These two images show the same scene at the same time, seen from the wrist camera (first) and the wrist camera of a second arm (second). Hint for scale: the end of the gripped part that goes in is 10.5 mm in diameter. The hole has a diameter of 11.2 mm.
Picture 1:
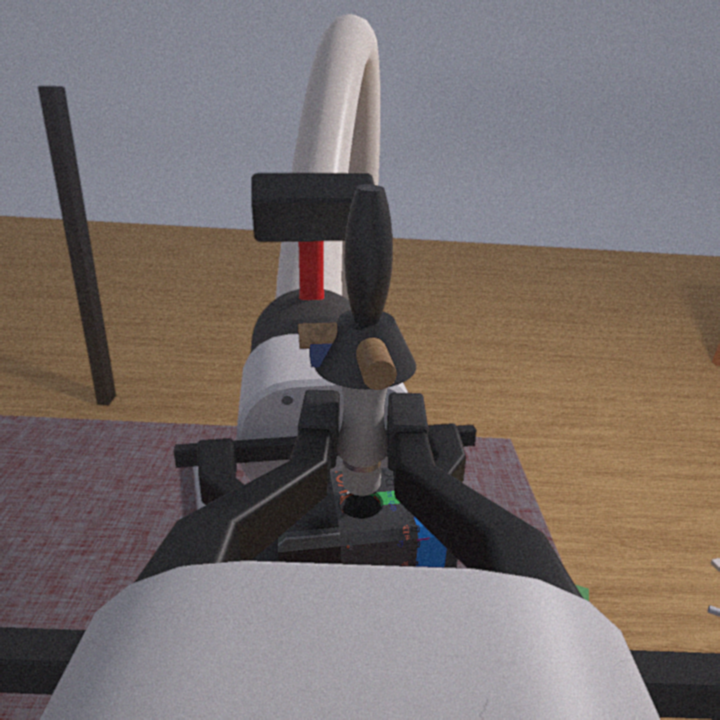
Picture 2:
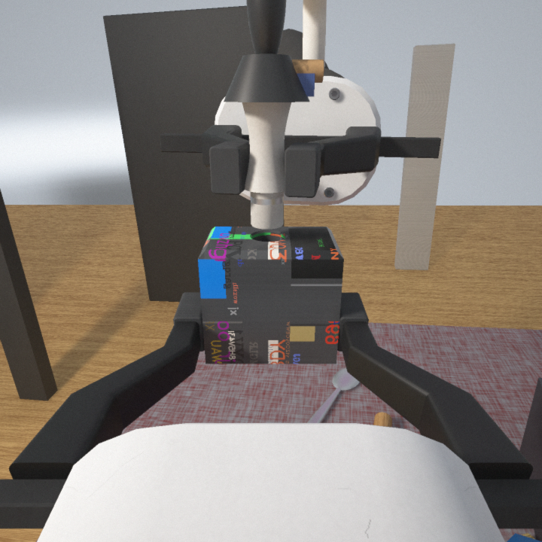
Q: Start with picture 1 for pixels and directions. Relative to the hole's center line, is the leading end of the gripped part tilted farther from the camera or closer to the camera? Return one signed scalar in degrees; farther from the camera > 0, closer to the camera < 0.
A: 0
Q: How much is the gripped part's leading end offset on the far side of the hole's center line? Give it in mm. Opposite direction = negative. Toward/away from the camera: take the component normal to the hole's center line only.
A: 3
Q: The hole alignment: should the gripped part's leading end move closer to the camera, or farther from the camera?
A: closer
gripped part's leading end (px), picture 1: [361, 483]
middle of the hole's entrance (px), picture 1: [360, 502]
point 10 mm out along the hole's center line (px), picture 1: [361, 473]
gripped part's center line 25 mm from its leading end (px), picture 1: [363, 405]
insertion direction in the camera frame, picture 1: [-0.02, 0.89, 0.46]
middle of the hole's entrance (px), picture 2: [268, 235]
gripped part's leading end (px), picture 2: [267, 224]
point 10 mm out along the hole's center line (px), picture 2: [268, 206]
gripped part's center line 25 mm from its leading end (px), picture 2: [266, 144]
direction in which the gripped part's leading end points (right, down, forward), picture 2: [0.00, 0.92, 0.39]
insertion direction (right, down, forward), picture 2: [0.00, 0.92, 0.39]
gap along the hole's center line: 5 mm
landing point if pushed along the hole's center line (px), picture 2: [267, 238]
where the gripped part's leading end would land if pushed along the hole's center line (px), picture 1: [360, 496]
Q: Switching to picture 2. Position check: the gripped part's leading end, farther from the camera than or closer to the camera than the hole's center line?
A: closer
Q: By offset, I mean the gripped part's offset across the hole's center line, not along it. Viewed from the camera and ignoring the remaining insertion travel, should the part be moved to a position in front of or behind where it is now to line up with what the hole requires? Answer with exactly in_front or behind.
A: behind
